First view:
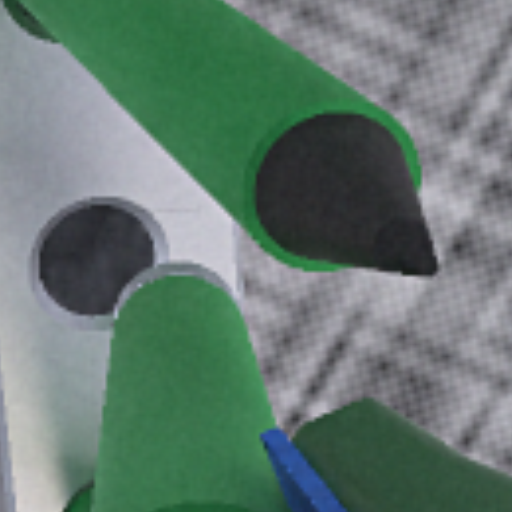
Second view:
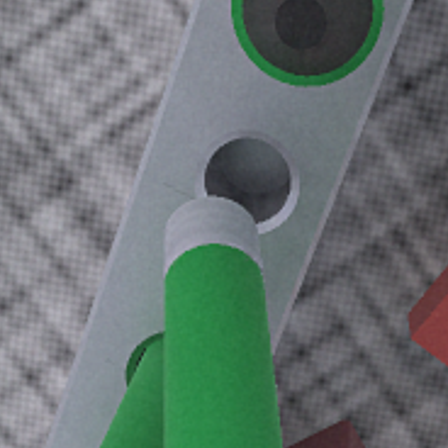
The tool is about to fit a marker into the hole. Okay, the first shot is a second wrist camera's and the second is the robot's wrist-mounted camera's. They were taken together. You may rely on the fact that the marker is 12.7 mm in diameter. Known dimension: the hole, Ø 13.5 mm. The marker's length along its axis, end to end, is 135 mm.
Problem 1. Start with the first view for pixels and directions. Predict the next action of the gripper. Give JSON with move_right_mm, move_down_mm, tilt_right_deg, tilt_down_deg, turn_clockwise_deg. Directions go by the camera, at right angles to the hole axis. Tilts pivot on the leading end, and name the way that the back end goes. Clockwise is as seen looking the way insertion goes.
{"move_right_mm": -1.6, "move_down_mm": 2.7, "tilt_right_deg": 14, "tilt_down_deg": 10, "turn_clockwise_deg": 0}
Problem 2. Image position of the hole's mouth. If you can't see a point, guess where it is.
(99, 264)
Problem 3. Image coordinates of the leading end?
(177, 321)
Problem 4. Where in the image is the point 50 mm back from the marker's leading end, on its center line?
(184, 405)
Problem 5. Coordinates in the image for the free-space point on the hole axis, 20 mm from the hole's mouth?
(139, 320)
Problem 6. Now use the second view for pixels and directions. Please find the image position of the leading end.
(211, 235)
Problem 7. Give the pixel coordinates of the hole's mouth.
(247, 183)
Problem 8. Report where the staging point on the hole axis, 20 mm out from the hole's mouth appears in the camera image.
(236, 210)
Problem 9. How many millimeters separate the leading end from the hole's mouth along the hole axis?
28.5 mm
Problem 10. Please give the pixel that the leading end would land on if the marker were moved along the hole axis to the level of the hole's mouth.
(229, 193)
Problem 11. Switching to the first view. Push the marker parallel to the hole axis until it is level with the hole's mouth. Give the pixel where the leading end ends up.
(115, 241)
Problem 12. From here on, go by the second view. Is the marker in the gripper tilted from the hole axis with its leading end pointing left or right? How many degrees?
Left, 7°
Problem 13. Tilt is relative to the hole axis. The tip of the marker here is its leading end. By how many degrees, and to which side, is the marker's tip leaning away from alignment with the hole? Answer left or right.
7 degrees, left
